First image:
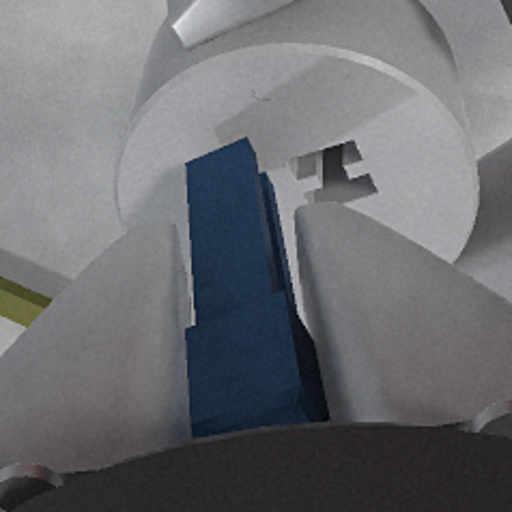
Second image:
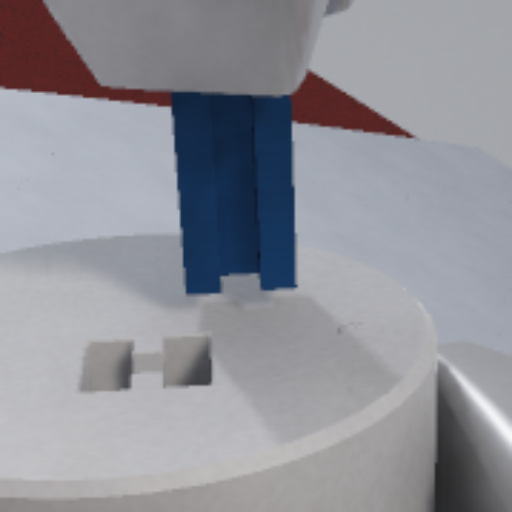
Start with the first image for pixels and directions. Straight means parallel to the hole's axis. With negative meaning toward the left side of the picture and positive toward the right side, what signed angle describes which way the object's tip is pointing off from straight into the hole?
-8.7°

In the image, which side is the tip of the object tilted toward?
Left

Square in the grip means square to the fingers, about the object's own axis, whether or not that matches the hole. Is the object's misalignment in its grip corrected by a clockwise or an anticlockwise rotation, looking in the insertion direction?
Clockwise

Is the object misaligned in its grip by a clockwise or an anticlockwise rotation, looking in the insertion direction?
Anticlockwise

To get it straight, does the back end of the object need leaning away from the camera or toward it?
Away from the camera

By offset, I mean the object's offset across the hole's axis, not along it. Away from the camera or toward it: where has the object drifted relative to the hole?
Toward it

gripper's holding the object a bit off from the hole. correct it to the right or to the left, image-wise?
to the right
